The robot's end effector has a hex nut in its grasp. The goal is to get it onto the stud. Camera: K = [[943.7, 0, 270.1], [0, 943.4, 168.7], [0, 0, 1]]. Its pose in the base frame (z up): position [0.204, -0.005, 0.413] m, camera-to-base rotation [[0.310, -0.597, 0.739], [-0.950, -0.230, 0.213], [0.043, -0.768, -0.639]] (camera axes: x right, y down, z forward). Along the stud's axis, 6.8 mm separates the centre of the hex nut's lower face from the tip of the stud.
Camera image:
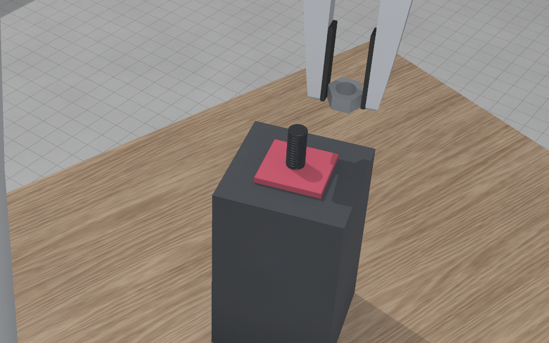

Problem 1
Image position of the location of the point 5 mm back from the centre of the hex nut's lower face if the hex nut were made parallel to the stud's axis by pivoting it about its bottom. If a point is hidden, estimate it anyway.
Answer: [345, 93]
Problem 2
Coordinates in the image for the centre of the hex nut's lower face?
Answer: [344, 101]
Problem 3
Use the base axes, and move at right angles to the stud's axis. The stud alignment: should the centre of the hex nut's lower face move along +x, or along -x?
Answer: -x
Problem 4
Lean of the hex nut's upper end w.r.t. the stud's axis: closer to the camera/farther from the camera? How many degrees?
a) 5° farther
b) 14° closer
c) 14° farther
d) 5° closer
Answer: d
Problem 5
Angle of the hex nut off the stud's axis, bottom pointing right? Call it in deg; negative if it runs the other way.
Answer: 0
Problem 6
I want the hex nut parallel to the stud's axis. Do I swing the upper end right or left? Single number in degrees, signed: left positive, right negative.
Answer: 0
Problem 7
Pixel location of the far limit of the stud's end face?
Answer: [298, 123]
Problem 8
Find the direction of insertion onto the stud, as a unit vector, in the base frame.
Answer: [0.00, 0.00, -1.00]
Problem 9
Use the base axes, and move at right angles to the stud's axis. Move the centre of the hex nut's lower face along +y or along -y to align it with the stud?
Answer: +y
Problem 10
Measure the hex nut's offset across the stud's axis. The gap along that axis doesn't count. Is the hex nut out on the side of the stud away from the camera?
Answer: Yes
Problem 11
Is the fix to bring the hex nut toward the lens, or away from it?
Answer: Toward the lens, 17.2 mm.
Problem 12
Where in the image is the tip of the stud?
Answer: [298, 129]
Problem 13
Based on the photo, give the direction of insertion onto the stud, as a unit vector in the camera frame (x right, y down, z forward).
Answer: [-0.04, 0.77, 0.64]
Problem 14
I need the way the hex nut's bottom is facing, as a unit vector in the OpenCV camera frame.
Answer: [-0.03, 0.71, 0.70]
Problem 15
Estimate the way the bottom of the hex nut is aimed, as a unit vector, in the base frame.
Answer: [0.08, 0.02, -1.00]
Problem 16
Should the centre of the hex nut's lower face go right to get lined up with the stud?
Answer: No
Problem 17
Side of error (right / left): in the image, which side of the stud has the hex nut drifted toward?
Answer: Right
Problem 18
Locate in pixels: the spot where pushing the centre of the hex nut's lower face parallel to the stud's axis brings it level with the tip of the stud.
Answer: [343, 112]
